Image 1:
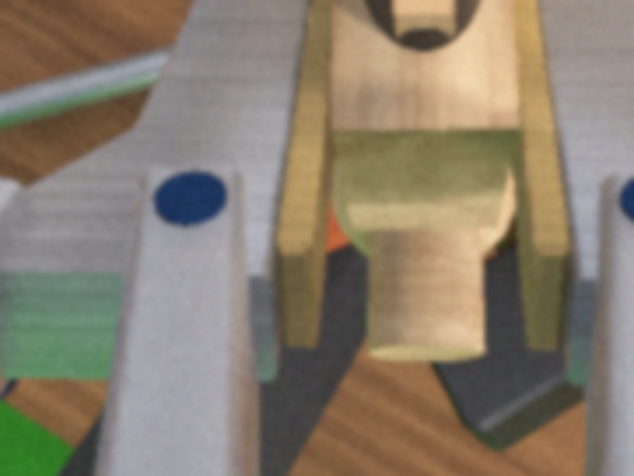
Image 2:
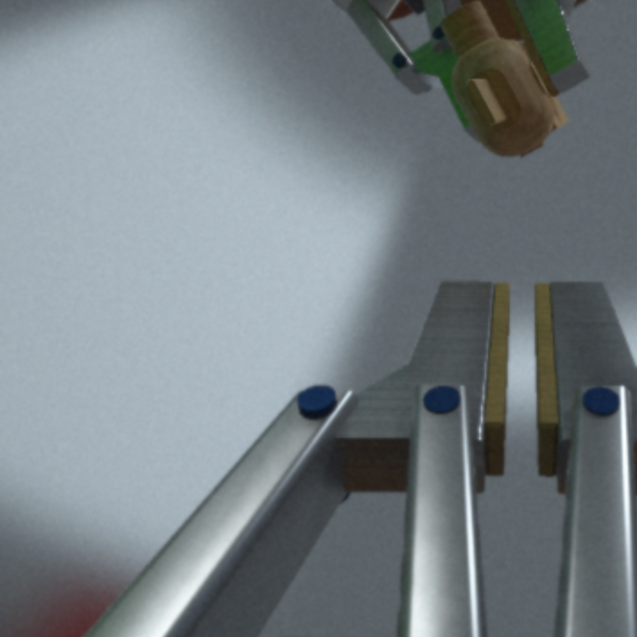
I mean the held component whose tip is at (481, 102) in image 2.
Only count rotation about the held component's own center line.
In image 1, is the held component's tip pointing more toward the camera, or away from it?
Away

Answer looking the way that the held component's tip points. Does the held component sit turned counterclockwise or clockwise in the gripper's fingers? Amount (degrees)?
1° counterclockwise

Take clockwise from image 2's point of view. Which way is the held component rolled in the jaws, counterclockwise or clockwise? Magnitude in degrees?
1° clockwise
